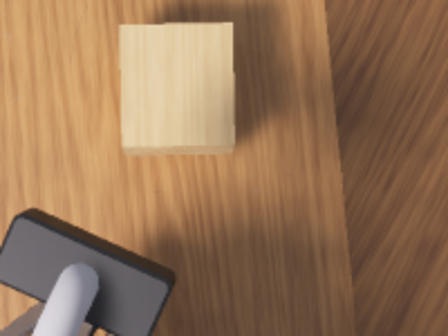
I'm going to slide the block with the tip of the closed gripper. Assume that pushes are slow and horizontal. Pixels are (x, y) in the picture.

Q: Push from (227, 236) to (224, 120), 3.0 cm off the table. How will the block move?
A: It slides, and turns counterclockwise by about 20° (seen from above).
